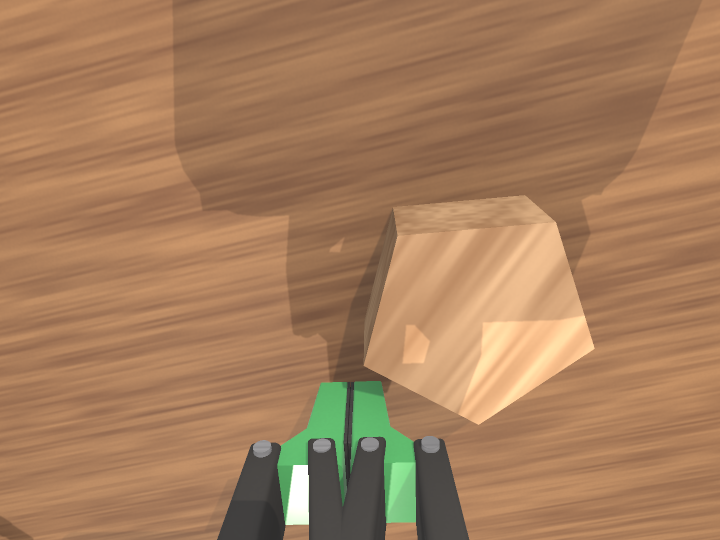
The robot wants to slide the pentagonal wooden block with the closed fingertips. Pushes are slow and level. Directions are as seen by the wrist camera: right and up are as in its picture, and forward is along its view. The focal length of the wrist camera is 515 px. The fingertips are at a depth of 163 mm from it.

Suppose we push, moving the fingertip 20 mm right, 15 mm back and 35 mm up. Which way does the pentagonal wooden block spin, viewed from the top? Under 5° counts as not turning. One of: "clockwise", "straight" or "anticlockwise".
clockwise
